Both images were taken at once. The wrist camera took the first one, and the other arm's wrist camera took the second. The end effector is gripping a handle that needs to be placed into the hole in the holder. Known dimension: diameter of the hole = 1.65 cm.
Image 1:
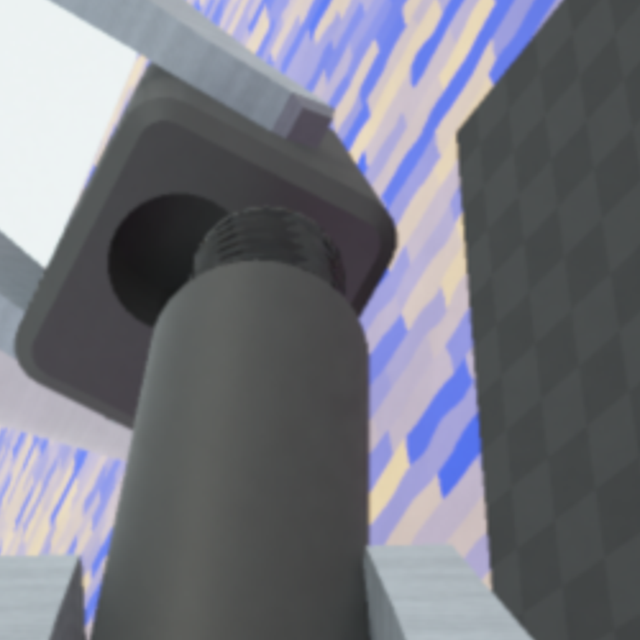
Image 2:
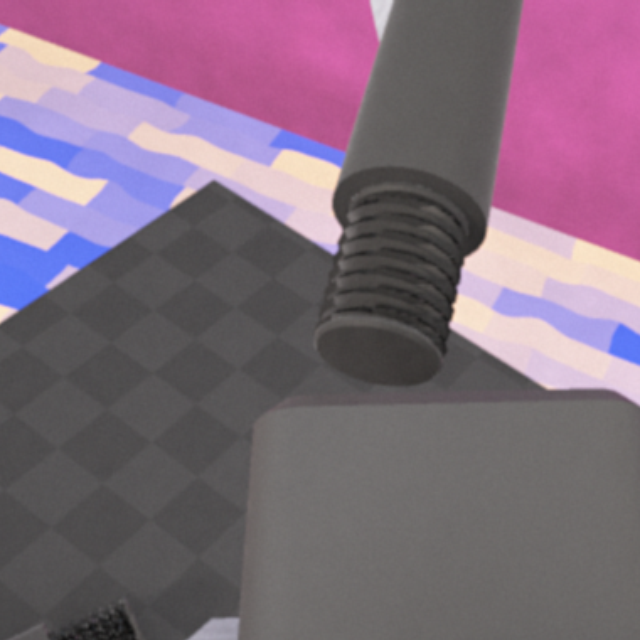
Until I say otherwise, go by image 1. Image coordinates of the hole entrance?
[179, 264]

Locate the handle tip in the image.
[268, 273]

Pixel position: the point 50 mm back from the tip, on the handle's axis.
[239, 551]

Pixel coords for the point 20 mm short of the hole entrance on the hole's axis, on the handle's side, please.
[175, 309]

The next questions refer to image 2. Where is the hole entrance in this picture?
[430, 437]

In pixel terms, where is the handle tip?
[377, 357]

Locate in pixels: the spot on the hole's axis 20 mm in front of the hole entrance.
[428, 274]

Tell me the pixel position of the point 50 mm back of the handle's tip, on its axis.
[449, 46]

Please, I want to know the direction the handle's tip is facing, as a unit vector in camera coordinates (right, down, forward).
[-0.17, 0.89, -0.42]

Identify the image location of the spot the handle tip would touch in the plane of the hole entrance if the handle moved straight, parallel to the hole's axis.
[375, 464]

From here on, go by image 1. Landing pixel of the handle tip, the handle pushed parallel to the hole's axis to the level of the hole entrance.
[263, 245]

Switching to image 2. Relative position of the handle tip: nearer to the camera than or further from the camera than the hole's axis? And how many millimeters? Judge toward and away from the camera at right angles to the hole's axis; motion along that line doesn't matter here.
further, 8 mm

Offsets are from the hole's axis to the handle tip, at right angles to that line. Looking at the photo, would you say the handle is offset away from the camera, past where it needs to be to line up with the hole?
Yes
